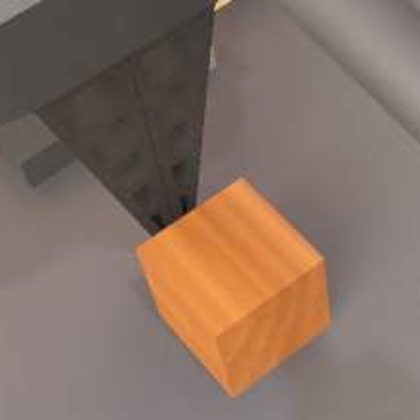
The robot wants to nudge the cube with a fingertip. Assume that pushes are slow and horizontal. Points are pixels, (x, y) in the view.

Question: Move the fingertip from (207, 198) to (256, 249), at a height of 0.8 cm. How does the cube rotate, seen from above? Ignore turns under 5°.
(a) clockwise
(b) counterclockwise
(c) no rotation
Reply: a
